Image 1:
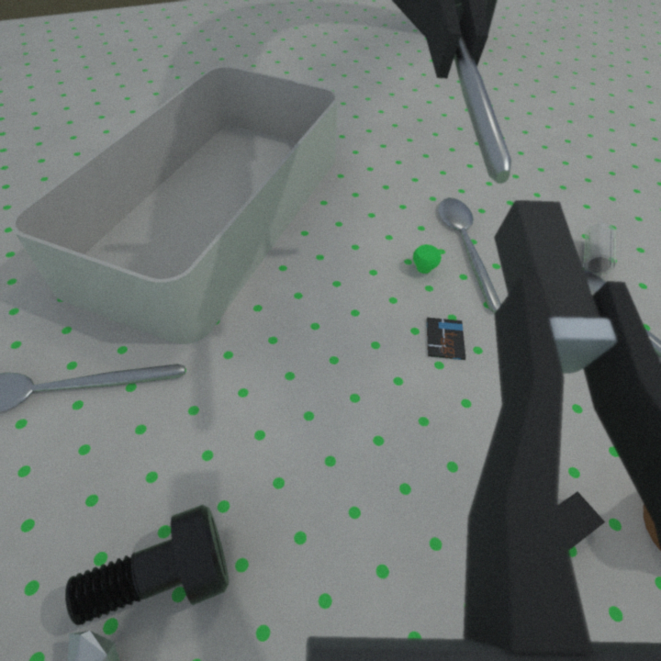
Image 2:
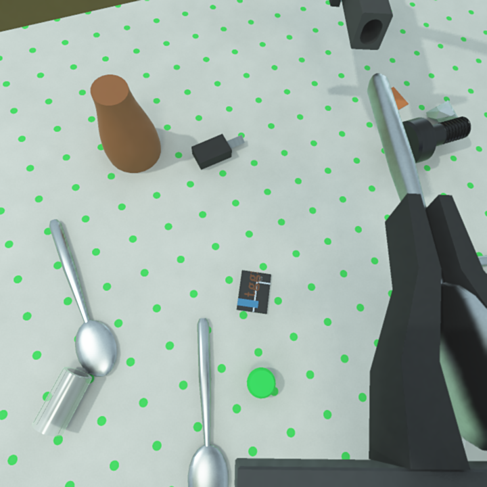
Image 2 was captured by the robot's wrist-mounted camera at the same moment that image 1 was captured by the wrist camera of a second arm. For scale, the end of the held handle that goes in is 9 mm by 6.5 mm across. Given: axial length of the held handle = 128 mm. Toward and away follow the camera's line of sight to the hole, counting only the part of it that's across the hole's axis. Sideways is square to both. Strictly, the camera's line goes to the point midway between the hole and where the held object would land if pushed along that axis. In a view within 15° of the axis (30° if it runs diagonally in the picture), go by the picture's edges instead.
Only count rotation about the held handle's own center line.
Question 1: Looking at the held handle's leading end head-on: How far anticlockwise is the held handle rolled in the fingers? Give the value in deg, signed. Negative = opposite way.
+11
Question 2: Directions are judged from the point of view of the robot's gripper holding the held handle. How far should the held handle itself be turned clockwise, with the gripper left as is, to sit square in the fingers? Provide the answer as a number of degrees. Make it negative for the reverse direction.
-11
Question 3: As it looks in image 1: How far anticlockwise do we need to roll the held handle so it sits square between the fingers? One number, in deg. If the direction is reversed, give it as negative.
-11
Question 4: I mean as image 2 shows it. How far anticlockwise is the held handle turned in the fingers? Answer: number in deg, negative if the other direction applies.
-11
